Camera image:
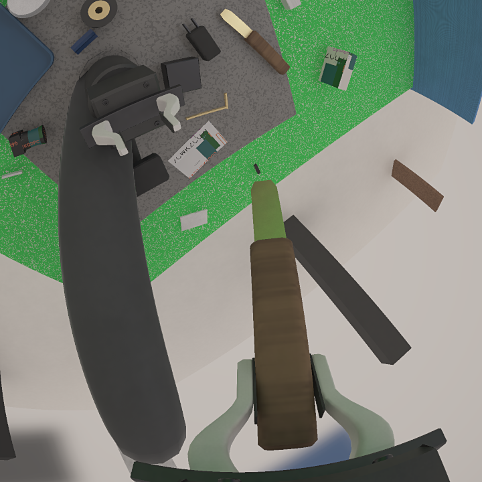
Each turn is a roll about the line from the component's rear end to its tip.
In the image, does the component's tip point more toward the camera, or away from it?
away
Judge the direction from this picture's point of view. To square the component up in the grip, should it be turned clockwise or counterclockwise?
clockwise
